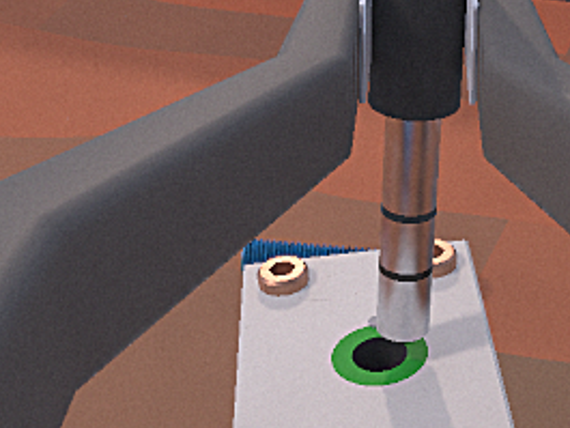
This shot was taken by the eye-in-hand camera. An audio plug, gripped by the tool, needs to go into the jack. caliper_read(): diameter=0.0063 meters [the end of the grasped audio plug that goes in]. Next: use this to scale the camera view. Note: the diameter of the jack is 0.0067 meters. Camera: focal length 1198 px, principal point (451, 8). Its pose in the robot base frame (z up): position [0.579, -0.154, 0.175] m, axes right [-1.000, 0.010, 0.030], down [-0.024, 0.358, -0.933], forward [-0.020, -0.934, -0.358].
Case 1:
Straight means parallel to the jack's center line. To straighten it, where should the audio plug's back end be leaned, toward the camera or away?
It should be leaned toward the camera.
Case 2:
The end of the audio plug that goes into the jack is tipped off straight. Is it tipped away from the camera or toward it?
toward
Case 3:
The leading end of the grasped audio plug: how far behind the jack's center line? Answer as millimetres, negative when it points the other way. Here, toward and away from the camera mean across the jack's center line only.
0
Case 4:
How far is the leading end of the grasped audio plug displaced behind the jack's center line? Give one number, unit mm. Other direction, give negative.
0
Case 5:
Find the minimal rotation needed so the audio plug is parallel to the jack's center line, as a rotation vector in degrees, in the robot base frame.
[-3, 6, 0]
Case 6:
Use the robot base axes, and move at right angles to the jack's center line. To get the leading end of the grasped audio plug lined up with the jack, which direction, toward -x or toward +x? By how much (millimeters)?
3 mm +x
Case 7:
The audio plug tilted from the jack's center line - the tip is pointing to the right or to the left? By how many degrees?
6° left
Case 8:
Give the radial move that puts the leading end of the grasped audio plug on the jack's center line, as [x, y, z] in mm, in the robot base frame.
[2.8, 0.5, -0.2]
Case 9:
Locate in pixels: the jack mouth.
(379, 354)
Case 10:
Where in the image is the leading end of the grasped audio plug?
(402, 333)
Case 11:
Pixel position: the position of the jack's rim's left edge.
(351, 357)
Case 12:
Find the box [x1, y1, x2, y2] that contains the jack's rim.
[352, 336, 407, 372]
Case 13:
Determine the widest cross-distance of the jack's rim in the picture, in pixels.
56
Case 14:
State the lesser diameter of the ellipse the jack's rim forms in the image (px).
35
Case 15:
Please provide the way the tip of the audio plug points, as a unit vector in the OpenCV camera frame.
[-0.06, 0.95, 0.32]
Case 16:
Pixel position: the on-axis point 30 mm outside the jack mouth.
(359, 130)
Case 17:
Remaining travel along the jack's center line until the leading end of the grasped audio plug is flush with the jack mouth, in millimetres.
2 mm
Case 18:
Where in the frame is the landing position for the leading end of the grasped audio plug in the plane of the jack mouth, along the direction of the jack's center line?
(403, 350)
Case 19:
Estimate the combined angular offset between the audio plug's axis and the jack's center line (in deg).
7
